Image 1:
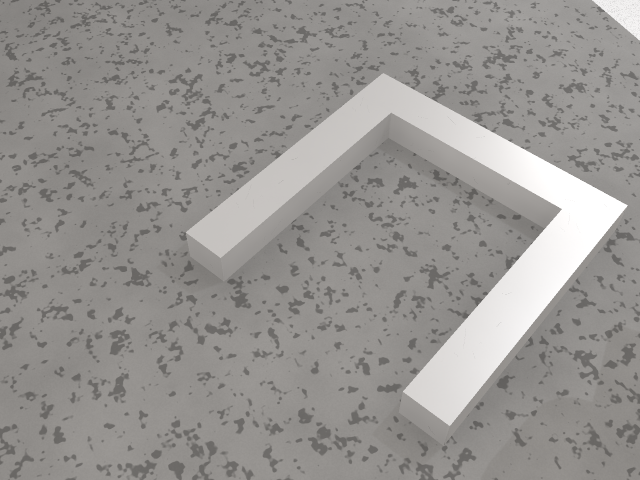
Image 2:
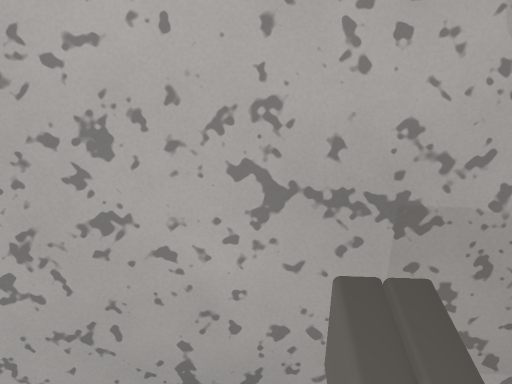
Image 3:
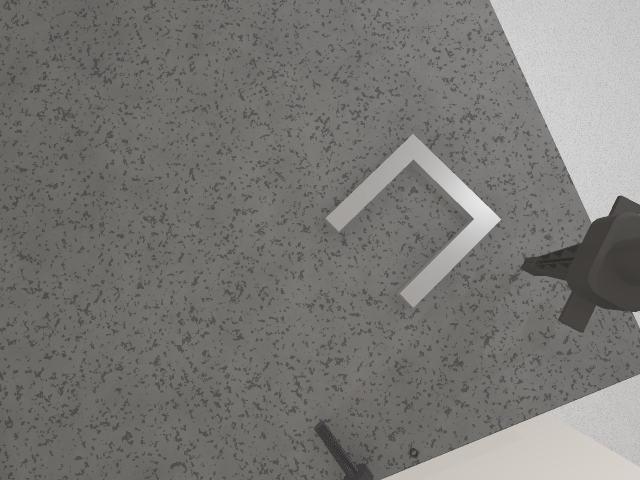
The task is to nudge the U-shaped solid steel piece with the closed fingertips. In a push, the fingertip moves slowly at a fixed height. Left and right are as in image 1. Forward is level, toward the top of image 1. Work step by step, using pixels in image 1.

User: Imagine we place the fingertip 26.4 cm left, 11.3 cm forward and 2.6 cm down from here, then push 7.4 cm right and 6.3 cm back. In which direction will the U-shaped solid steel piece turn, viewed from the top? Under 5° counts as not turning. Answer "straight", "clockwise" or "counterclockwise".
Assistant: Center of mass: (428, 211)
Path: (197, 143) to (325, 229)
Looking along the push, its line passes 4.5 cm right of the center of mass.
Pushing on the right turns it counterclockwise.
Answer: counterclockwise
